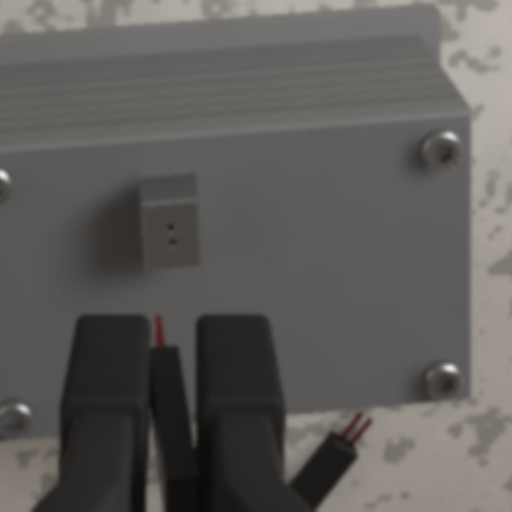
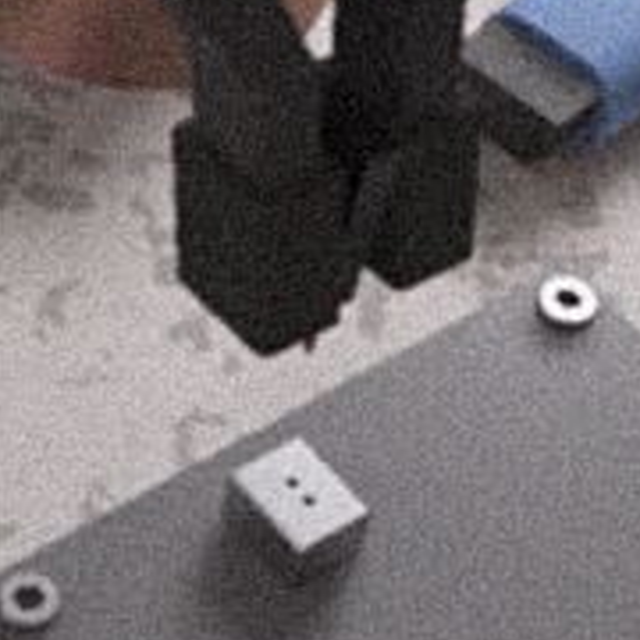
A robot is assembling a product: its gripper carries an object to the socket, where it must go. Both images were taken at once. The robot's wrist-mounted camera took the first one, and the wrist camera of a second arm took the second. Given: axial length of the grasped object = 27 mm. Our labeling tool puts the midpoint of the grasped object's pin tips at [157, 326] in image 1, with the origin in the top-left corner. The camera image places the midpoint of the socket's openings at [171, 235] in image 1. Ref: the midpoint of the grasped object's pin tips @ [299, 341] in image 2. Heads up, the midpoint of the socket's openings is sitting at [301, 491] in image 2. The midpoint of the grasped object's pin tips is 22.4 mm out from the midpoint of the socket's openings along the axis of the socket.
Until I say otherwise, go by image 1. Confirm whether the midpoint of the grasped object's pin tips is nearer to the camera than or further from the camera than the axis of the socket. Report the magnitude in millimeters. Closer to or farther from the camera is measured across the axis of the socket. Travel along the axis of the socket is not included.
nearer, 2 mm
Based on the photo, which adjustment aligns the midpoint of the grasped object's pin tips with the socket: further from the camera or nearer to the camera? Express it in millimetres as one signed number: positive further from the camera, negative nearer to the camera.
2
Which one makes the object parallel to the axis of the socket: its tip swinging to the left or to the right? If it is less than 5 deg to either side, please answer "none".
none
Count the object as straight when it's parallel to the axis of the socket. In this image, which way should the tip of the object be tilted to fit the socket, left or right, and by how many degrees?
Right, 4 degrees
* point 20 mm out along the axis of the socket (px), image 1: [178, 327]
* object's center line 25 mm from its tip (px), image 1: [180, 491]
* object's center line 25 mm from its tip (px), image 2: [359, 146]
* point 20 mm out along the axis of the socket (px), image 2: [334, 362]
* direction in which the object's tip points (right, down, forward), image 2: [-0.06, 0.65, 0.75]
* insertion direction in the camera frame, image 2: [-0.01, 0.63, 0.78]
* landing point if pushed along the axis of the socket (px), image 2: [264, 486]
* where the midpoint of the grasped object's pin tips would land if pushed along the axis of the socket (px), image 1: [153, 223]
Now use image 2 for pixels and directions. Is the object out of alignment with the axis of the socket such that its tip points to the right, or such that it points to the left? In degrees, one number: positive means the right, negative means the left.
-2
